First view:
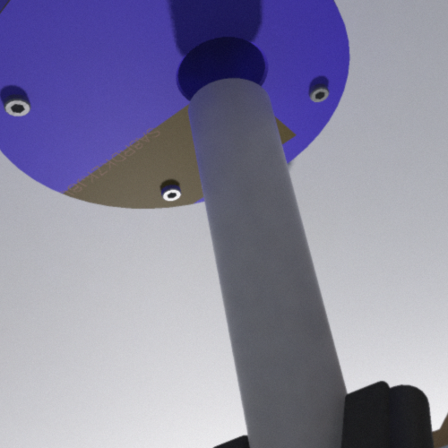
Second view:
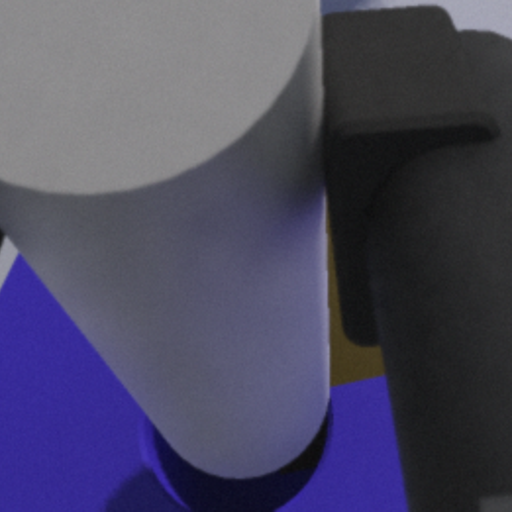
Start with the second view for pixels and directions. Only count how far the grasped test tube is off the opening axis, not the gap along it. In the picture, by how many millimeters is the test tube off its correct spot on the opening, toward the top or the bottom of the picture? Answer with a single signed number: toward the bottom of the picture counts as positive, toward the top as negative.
-3 mm
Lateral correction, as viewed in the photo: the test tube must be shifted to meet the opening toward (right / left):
Left
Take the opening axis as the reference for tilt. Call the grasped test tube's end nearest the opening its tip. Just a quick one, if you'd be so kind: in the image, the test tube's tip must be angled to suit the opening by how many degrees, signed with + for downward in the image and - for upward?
+2°
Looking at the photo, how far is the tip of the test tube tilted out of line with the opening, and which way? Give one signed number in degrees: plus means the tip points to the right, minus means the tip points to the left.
-5°
